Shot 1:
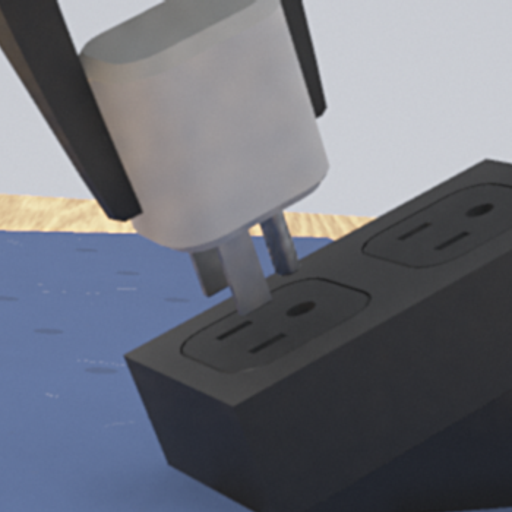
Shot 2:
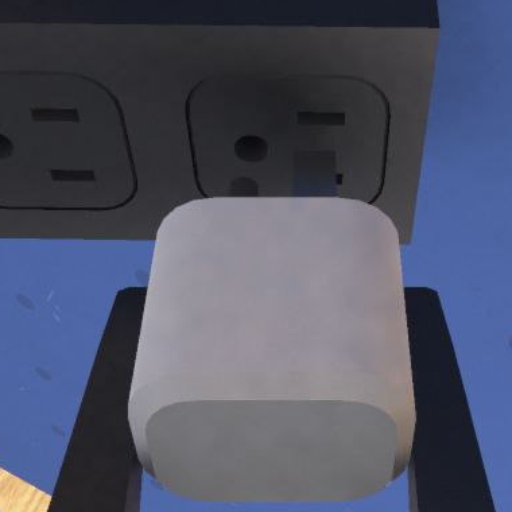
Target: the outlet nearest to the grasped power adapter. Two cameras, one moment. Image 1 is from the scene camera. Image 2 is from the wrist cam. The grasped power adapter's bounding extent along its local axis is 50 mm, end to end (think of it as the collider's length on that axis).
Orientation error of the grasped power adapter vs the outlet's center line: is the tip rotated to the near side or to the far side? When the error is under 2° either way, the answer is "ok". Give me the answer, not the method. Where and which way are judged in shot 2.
Far side

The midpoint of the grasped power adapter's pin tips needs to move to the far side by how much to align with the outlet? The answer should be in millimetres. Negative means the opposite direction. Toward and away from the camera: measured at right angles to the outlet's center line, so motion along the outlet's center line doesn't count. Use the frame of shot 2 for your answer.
-1.6

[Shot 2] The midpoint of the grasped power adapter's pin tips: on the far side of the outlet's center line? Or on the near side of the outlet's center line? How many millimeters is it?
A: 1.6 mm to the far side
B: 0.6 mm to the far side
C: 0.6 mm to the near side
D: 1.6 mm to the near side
A
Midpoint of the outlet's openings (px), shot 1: (274, 323)
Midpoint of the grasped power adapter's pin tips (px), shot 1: (261, 285)
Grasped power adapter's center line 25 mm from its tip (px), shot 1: (218, 160)
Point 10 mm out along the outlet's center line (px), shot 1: (255, 273)
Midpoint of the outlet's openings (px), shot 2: (288, 149)
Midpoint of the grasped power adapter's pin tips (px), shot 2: (281, 187)
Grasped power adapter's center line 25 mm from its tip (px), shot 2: (277, 301)
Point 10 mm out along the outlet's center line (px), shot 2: (286, 194)
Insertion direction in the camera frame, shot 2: [0.02, -0.82, 0.58]
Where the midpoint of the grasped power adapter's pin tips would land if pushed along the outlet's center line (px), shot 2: (283, 156)
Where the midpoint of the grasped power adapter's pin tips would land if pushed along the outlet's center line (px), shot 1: (274, 320)
